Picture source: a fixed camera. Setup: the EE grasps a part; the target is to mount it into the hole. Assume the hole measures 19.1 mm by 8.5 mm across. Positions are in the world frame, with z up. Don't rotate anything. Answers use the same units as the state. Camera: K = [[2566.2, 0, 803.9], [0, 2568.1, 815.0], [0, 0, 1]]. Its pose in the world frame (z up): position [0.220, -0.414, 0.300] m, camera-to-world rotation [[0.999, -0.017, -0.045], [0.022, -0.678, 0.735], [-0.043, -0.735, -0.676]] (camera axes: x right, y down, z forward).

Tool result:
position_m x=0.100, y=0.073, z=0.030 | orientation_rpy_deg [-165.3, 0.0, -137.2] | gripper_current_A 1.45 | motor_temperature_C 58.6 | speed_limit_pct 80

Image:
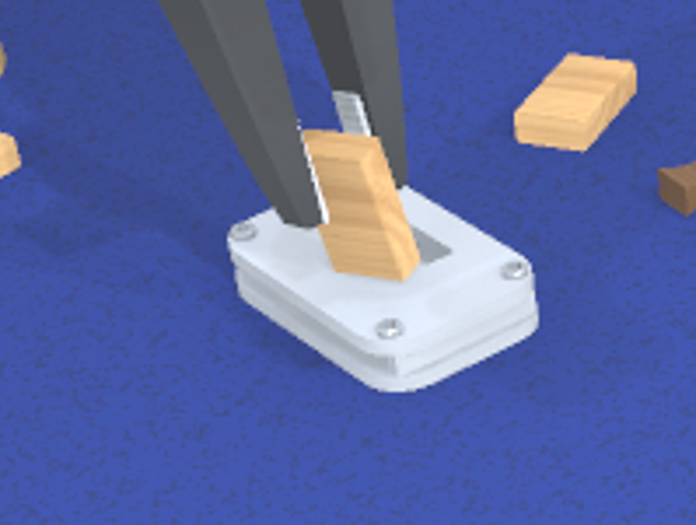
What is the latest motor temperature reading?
58.6 C
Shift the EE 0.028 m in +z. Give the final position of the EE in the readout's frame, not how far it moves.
x=0.100, y=0.073, z=0.058
